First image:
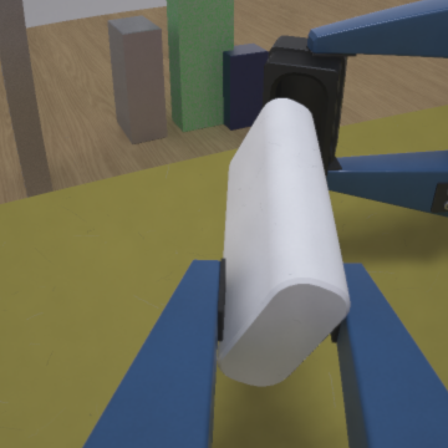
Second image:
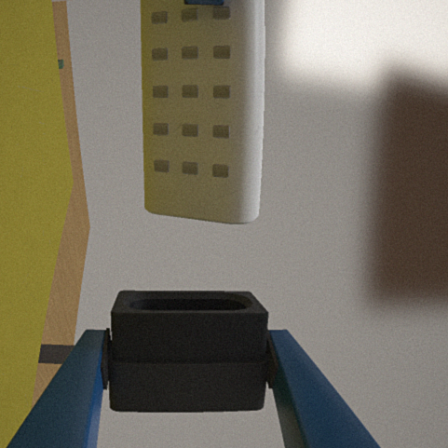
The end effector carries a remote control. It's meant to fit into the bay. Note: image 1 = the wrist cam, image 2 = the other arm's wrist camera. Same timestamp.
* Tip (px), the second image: (200,212)

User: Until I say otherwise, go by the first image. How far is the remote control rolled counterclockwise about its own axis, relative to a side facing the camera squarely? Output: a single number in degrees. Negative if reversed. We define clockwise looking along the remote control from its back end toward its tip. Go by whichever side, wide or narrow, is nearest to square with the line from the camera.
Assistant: -32
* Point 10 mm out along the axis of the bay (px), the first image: (292,133)
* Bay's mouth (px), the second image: (188,300)
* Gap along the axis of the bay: 29.9 mm
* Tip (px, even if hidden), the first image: (269,145)
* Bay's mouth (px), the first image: (296,123)

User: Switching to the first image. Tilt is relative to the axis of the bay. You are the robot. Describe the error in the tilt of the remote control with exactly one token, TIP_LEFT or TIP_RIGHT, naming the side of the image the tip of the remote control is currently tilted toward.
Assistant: TIP_LEFT

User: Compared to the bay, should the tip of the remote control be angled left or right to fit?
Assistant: Right.
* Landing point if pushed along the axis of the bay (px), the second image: (198,296)
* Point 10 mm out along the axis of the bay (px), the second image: (188,272)

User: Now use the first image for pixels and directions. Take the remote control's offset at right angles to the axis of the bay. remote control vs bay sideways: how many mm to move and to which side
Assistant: 6.4 mm, right

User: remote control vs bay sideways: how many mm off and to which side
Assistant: 6.4 mm, left
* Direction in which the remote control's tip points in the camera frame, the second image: [0.01, 0.90, 0.43]

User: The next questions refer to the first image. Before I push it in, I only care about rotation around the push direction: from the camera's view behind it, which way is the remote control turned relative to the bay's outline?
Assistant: Clockwise

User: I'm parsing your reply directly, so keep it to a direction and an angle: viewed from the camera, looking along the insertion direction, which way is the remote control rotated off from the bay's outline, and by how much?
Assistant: clockwise 26°
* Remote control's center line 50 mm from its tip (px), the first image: (274,231)
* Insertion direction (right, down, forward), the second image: [-0.01, 0.98, 0.21]

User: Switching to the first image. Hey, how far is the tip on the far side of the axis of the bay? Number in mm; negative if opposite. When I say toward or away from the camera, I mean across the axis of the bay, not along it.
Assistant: -2.5
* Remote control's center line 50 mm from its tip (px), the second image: (201,64)
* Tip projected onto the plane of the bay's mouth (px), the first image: (284,112)

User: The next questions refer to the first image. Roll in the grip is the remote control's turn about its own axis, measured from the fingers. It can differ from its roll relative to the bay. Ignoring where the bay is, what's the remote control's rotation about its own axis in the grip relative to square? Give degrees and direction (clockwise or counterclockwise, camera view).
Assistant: 26° clockwise

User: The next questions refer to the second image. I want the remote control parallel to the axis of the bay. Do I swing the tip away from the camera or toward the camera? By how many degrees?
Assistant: Toward, 13°

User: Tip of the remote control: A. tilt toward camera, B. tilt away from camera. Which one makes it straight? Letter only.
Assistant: A

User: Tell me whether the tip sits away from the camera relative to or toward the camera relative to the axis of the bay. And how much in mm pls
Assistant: Away, 5.8 mm
